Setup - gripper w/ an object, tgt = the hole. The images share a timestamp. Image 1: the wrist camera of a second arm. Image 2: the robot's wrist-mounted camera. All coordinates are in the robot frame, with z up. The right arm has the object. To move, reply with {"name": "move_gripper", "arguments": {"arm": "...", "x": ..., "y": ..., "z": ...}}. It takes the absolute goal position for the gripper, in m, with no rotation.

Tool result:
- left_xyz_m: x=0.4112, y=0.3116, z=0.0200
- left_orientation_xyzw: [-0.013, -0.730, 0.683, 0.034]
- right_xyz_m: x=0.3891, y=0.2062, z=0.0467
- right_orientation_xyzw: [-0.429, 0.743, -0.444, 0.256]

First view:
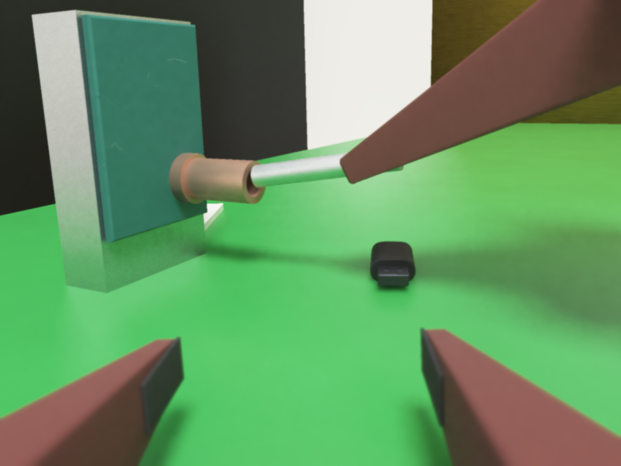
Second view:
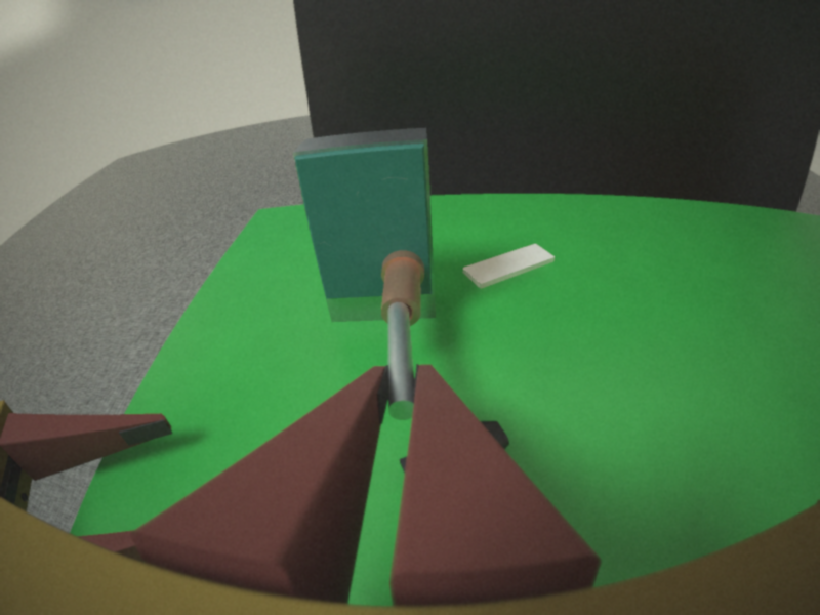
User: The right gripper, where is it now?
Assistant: x=0.3891, y=0.2062, z=0.0467
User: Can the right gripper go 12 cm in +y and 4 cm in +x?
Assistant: {"name": "move_gripper", "arguments": {"arm": "right", "x": 0.4291, "y": 0.3262, "z": 0.0467}}
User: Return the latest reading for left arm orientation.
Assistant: [-0.013, -0.730, 0.683, 0.034]
